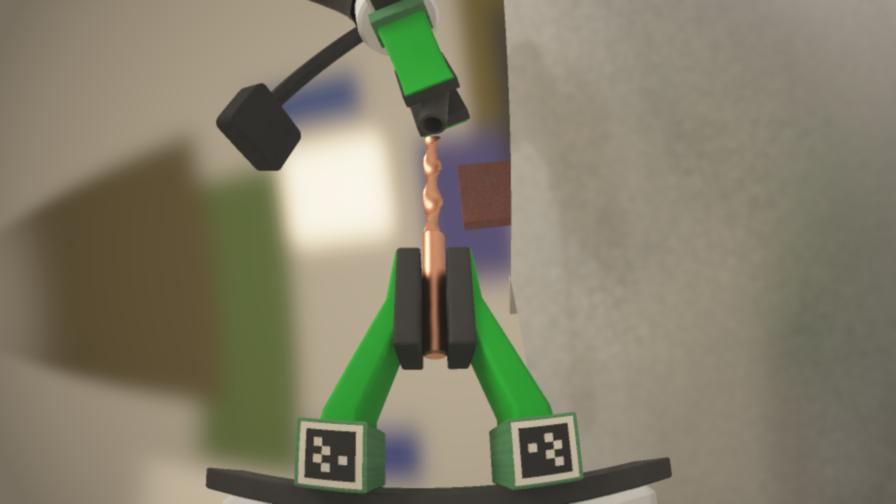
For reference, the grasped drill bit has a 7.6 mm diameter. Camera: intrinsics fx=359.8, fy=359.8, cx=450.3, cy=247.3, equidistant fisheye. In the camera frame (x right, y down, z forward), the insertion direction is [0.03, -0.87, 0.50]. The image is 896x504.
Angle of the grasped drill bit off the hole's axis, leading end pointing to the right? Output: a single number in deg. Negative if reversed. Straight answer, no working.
-4
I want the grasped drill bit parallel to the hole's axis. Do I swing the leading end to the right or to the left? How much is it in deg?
4° right
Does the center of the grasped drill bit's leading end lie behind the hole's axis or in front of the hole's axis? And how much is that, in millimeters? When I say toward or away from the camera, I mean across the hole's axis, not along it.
4.1 mm behind
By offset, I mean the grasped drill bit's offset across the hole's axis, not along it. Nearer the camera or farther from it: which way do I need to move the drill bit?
Nearer the camera.
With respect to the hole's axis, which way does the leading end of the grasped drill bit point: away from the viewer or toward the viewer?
Away
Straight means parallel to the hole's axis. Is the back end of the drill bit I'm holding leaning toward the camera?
Yes.
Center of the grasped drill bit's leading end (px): (432, 139)
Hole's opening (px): (432, 124)
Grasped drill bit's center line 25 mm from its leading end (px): (432, 178)
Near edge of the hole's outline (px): (433, 117)
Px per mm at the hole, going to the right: 2.3
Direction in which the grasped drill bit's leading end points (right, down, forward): [-0.04, -0.83, 0.56]
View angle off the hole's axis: 41°
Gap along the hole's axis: 4.9 mm
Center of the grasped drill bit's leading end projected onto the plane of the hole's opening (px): (433, 131)
